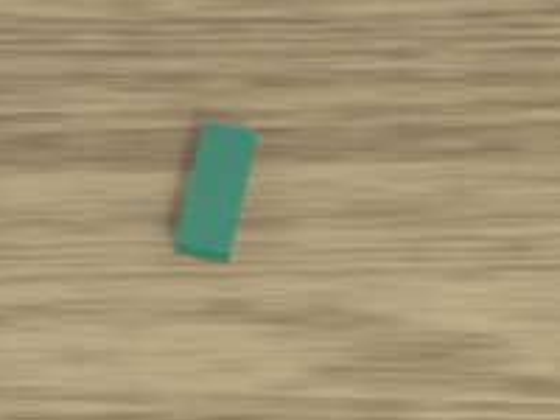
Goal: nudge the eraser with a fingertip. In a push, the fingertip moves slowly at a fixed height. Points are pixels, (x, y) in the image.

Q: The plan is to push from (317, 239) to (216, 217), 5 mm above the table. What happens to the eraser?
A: It slides, and turns clockwise by about 25° (seen from above).
